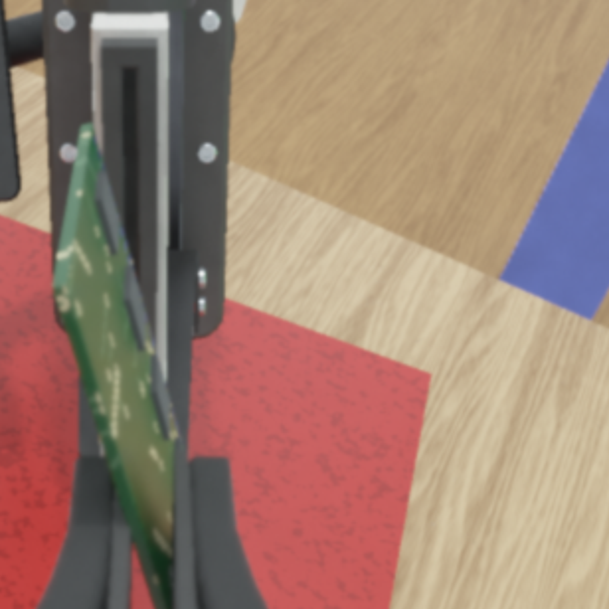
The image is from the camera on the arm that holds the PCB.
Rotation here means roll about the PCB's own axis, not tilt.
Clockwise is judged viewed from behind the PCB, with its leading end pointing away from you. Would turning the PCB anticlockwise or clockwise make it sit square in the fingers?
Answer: Clockwise
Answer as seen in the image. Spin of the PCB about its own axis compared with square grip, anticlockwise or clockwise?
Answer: Anticlockwise
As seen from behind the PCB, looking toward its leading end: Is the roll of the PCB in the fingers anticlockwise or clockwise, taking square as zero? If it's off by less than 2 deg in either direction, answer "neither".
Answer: Anticlockwise
